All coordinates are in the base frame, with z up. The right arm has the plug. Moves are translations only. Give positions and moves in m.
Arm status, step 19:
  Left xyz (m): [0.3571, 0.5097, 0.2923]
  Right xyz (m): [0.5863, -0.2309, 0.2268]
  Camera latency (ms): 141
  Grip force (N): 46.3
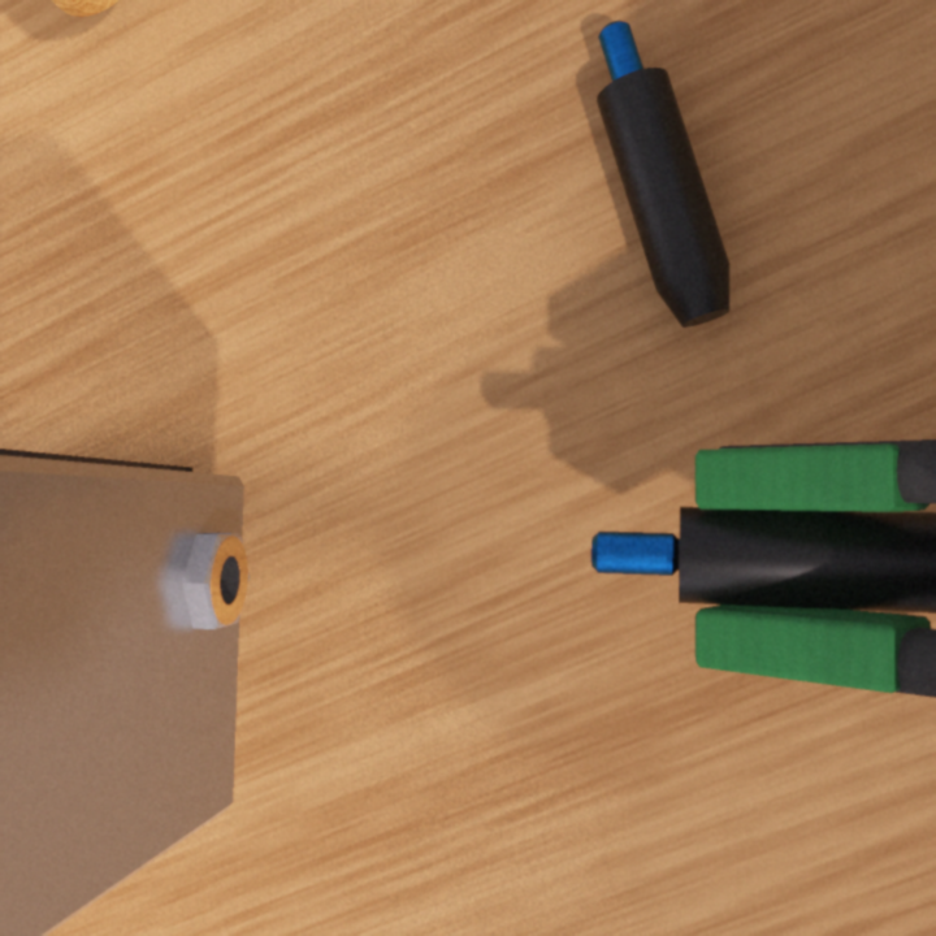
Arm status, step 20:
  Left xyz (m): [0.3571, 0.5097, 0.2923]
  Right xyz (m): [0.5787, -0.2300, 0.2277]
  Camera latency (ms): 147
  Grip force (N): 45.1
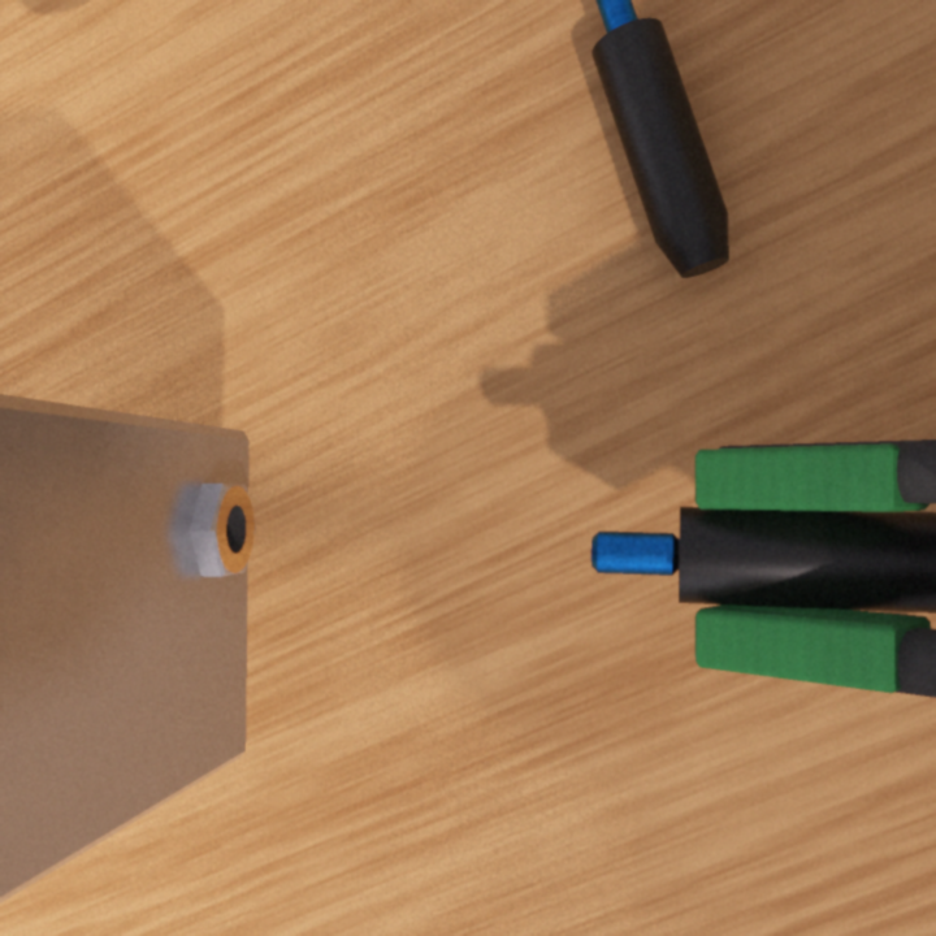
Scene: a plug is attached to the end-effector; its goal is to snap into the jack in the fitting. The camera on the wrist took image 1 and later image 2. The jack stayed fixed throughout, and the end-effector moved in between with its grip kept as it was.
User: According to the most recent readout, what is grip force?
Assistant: 45.1 N
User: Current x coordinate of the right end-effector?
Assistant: 0.5787 m
